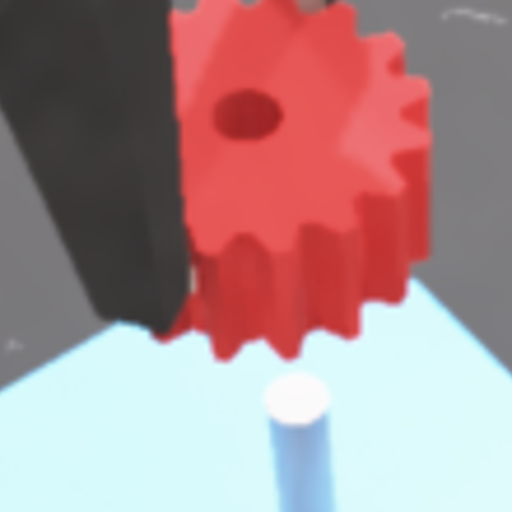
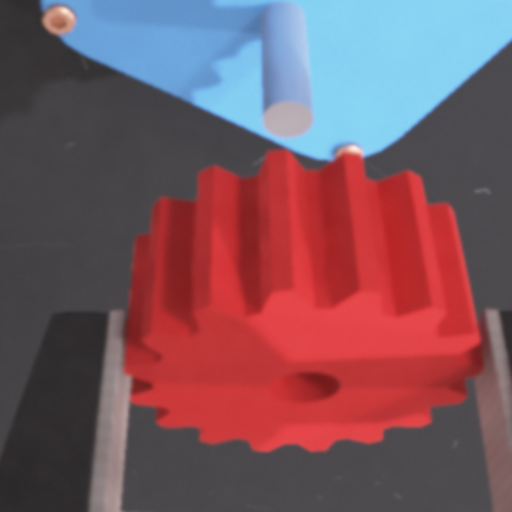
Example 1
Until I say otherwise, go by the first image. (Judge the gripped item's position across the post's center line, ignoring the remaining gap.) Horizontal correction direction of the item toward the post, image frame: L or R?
R
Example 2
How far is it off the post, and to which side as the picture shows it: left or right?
2.1 mm to the left
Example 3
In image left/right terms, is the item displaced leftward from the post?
Yes
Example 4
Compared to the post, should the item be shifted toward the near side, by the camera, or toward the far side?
Toward the near side, 1.2 mm.
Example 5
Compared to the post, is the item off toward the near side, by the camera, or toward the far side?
Toward the far side, 1.2 mm.
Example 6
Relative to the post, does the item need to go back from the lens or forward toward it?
Forward toward the lens, 1.2 mm.
